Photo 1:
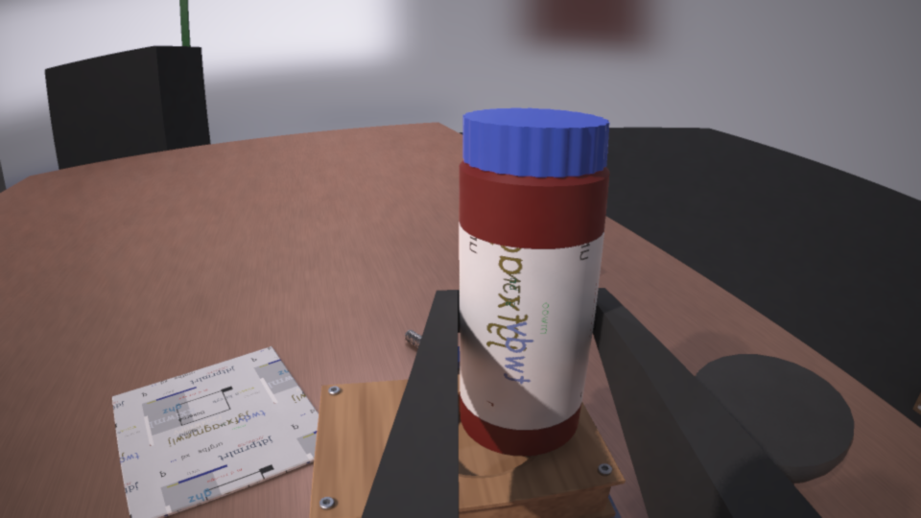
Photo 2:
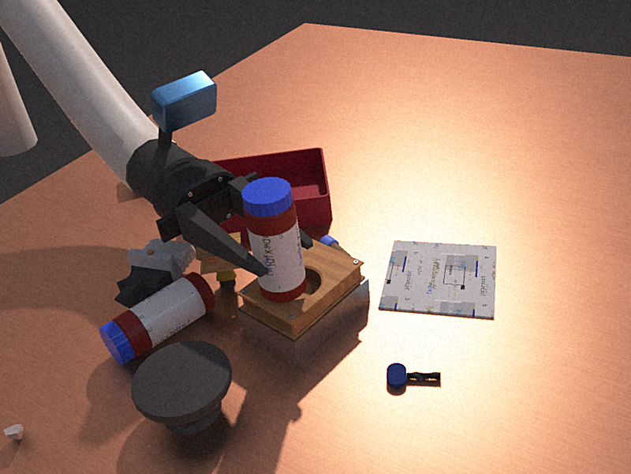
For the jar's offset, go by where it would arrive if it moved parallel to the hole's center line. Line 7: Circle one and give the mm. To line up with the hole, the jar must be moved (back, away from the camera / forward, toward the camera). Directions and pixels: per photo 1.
Forward, toward the camera, 2.4 mm
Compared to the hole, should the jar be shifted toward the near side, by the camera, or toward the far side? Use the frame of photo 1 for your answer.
Toward the near side, 2.4 mm.
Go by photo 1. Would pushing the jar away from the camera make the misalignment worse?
Yes
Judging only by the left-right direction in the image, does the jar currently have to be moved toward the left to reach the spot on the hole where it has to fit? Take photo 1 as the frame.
Yes
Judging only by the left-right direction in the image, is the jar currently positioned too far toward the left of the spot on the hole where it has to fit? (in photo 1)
No
